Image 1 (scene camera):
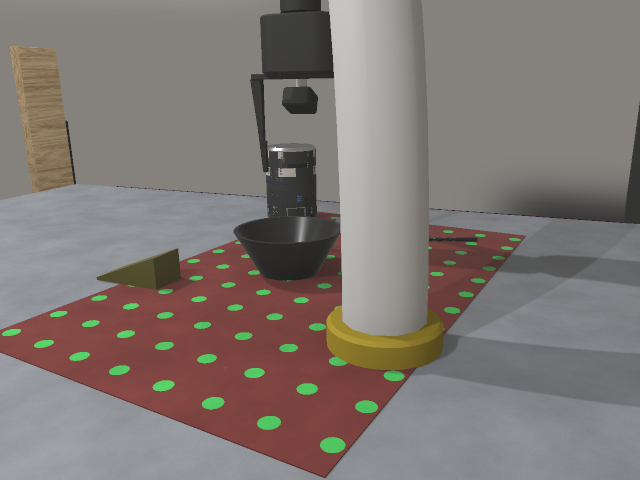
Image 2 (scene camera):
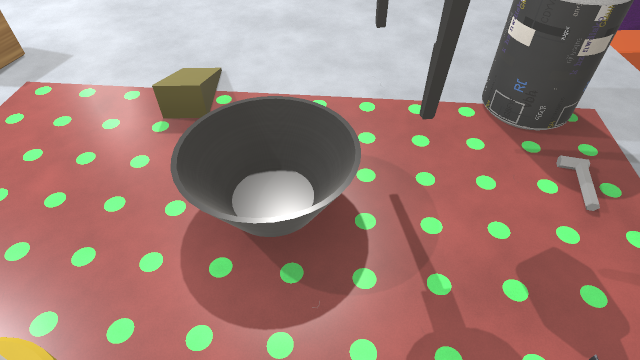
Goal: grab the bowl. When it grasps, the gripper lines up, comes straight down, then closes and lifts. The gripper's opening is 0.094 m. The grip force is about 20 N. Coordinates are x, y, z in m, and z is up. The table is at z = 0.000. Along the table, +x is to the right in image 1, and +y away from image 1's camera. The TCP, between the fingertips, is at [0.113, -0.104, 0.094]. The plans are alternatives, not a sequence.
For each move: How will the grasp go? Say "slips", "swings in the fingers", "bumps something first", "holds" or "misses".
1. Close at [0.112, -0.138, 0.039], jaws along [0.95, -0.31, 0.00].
slips
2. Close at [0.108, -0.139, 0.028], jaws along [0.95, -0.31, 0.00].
slips
